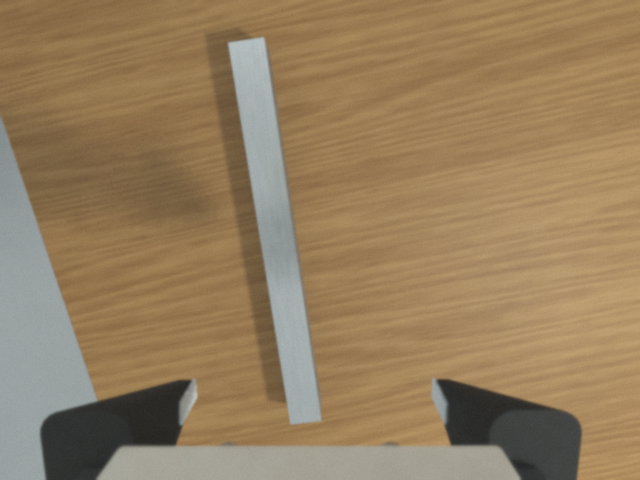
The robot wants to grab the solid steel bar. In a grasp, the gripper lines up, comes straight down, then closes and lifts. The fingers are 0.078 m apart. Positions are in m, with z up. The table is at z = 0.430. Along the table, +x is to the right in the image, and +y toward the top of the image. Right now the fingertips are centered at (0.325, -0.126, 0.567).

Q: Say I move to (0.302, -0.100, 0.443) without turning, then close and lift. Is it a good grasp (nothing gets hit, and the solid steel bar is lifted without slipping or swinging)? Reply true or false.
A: true

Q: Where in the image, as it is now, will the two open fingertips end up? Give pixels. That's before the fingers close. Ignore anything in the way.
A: (216, 244) and (344, 243)

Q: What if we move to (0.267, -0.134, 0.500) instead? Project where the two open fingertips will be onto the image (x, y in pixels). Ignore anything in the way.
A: (118, 332) and (277, 332)

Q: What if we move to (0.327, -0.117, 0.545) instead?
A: (217, 337) and (423, 337)
